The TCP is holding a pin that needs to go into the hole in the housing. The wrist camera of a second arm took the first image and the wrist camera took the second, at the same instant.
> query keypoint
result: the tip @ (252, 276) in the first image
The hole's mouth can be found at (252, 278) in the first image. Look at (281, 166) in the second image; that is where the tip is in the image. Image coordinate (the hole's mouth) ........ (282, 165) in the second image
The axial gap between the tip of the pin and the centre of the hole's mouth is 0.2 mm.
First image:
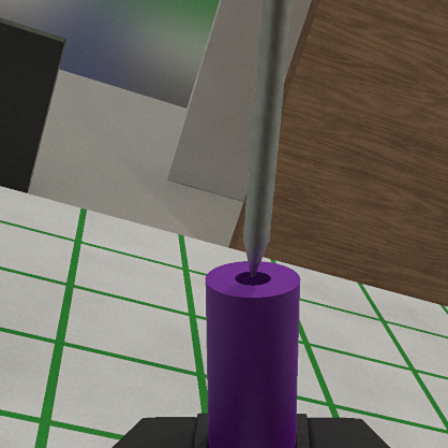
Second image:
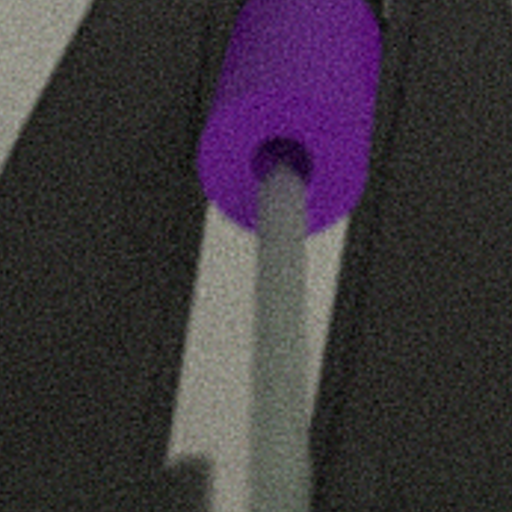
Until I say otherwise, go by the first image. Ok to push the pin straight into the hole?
No. Swing the pin's back end 4 degrees left, pivoting on its tip. Then guide it straight in.
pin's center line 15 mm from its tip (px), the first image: (272, 59)
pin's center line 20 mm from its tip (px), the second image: (279, 418)
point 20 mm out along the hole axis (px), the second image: (230, 416)
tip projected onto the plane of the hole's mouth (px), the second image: (282, 165)
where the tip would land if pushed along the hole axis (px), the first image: (252, 278)
